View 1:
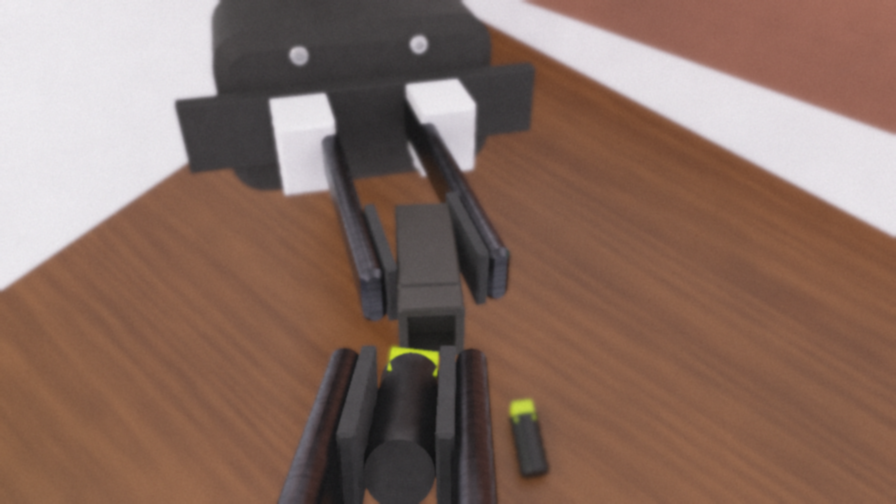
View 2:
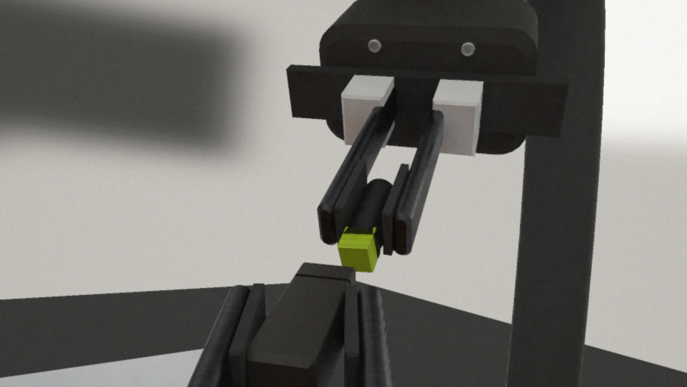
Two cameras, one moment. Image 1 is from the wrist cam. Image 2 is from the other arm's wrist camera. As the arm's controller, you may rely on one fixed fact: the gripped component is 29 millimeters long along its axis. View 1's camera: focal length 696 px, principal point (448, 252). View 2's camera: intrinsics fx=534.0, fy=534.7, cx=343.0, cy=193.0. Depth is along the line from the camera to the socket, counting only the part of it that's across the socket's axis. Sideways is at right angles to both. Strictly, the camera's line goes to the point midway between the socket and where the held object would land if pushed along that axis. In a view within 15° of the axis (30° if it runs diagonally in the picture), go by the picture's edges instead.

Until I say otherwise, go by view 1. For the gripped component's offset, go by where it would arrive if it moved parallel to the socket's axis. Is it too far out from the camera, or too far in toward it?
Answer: Too far in toward the camera, 3 mm.

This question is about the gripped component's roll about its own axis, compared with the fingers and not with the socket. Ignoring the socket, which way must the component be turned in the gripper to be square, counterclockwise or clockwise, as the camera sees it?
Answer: It must be turned counterclockwise in the gripper.

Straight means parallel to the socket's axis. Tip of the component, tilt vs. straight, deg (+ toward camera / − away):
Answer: -17.5°

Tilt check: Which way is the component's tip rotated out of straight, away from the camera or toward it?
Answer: The tip is rotated 17.5° away from the camera.

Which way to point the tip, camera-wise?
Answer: Toward the camera.

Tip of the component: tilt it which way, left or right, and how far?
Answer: 4.6° to the left

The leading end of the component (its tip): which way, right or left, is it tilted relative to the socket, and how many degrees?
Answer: Right, 4.6°

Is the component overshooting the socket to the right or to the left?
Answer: left

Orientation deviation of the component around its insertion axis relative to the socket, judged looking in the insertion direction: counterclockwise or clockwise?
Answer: clockwise

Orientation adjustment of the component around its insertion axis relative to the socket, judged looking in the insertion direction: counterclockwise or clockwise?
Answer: counterclockwise

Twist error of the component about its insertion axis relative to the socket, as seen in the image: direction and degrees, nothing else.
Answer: clockwise 6.9°
